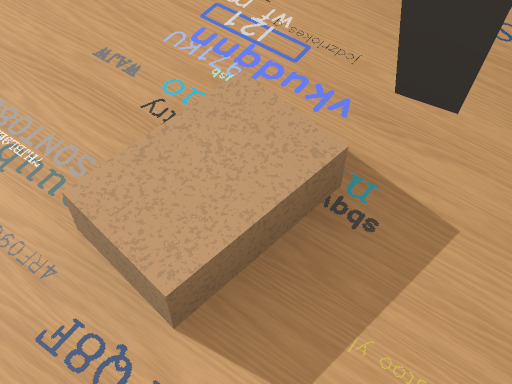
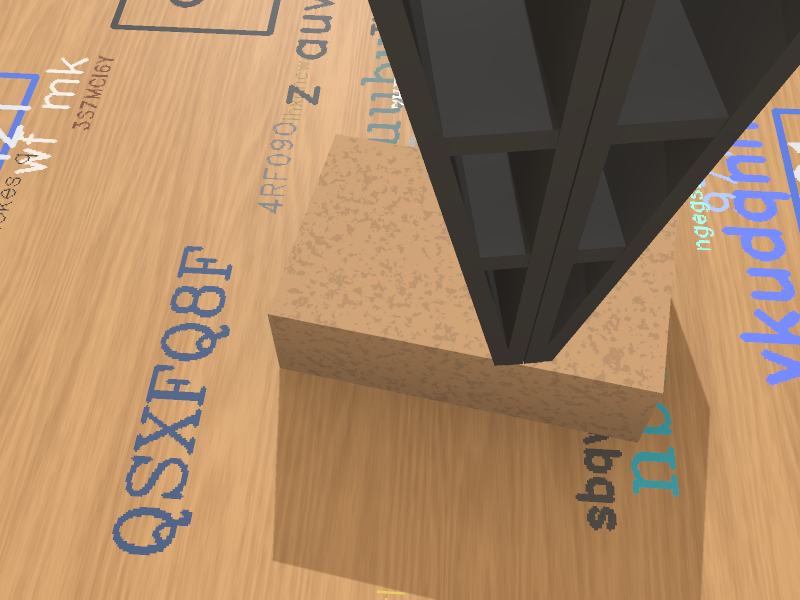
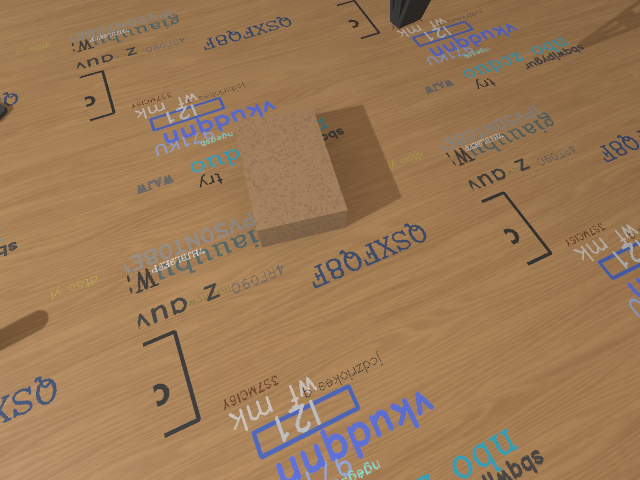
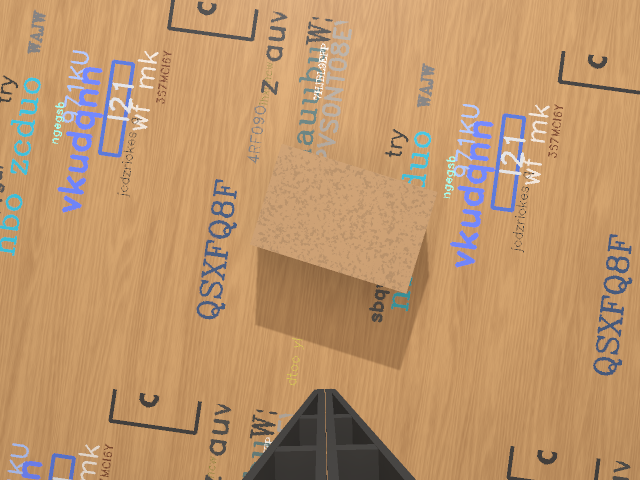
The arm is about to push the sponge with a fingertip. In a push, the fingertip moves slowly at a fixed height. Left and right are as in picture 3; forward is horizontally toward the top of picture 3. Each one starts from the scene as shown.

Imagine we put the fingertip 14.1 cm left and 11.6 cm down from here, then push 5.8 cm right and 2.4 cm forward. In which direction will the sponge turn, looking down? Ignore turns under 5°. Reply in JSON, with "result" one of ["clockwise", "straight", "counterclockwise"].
{"result": "clockwise"}

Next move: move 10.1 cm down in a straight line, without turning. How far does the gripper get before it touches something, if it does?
All the way

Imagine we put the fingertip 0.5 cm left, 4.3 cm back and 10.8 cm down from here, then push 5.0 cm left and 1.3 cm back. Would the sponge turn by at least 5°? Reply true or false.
true

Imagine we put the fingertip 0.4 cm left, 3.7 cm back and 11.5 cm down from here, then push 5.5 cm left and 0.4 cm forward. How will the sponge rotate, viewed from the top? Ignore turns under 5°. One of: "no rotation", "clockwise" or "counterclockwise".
no rotation

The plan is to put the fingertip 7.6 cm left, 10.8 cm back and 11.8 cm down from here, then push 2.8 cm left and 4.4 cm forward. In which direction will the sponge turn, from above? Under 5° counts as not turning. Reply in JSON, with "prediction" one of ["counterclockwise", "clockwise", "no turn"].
{"prediction": "clockwise"}

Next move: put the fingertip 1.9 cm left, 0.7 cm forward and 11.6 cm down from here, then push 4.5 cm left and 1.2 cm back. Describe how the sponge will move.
It slides, and turns counterclockwise by about 20° (seen from above).

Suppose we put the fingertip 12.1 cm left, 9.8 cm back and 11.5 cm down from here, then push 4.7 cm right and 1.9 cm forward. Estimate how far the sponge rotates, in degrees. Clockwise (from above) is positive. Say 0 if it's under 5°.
-22

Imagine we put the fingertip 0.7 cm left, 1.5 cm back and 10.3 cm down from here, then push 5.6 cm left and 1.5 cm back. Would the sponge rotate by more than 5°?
No

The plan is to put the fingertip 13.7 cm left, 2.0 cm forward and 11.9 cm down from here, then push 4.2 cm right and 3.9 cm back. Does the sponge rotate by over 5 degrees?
No.
